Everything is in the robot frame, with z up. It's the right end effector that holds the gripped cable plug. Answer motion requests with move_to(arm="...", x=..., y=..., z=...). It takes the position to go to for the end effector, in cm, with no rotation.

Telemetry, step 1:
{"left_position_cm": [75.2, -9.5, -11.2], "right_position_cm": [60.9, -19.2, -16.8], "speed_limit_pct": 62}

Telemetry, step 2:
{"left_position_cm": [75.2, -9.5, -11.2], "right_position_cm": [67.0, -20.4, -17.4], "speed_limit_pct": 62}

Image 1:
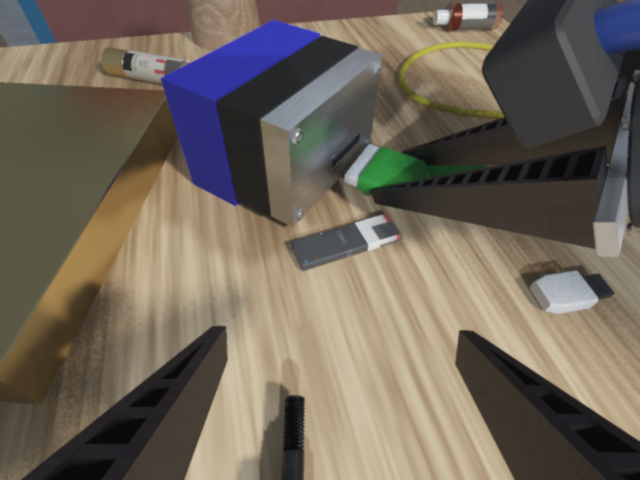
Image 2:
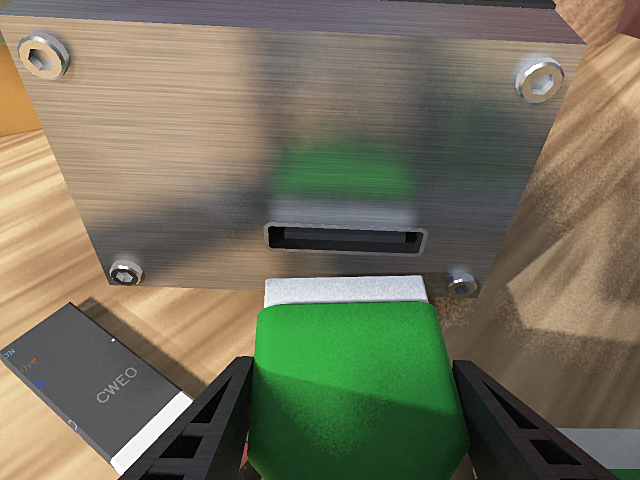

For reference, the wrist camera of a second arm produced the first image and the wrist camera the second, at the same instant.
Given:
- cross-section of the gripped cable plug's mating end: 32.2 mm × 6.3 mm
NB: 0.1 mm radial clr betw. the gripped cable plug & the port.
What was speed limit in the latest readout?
62%
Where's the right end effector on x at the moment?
67.0
